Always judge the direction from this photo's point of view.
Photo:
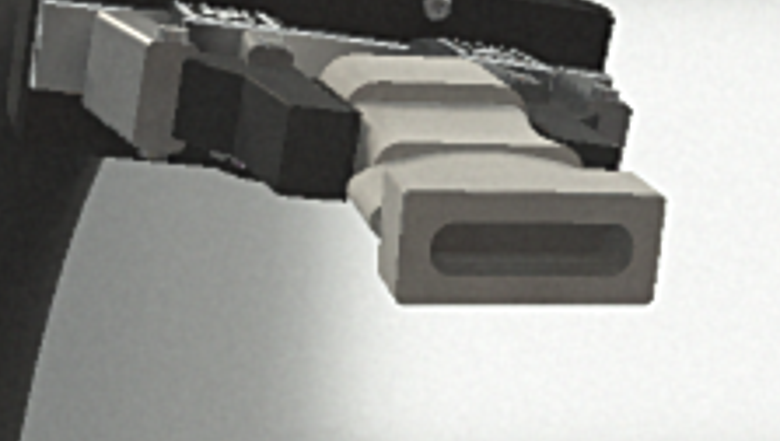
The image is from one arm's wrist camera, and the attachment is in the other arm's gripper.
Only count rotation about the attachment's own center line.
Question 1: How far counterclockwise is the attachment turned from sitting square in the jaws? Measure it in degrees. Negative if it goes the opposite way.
7
